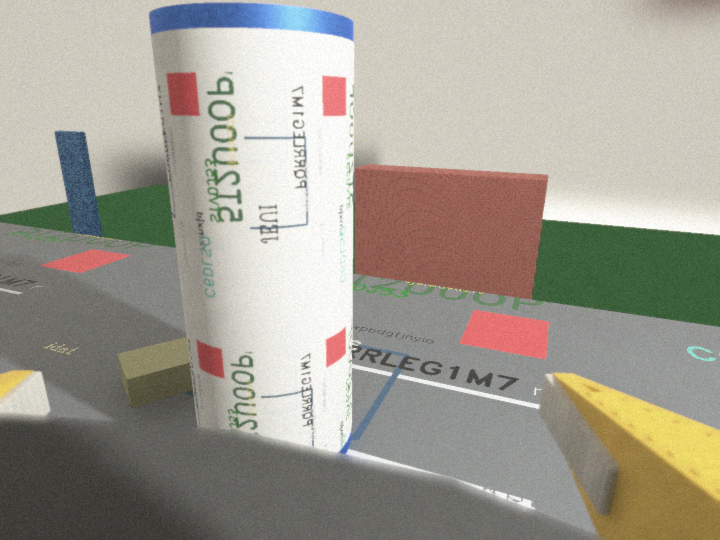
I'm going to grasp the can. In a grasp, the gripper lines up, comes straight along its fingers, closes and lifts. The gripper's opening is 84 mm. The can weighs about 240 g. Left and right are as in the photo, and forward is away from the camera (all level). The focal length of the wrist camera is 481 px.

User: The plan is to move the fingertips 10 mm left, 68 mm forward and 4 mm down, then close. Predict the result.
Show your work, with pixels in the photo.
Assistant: Open fingertips: (155, 277) and (429, 279)
Their height above the table: 63 mm
Way in: clear.
The fingers overlap it by 21 mm from their tips.
Width at the pads: 50 mm
Once gripped, the pads press on it about 15° from head-on.
Weight: about 240 g
Center of mass: (268, 258)
The pads can hold that.
Answer: It's held firmly, and lifts cleanly.

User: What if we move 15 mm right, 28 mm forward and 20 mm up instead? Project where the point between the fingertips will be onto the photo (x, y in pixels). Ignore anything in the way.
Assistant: (380, 237)

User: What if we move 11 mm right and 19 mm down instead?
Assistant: (360, 482)

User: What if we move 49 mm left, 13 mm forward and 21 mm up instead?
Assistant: (31, 249)

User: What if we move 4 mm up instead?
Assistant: (294, 369)

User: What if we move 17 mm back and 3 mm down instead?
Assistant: (280, 477)

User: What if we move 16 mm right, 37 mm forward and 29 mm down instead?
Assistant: (377, 408)

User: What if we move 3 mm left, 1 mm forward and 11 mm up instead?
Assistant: (276, 332)

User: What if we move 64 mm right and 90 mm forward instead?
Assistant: (512, 247)
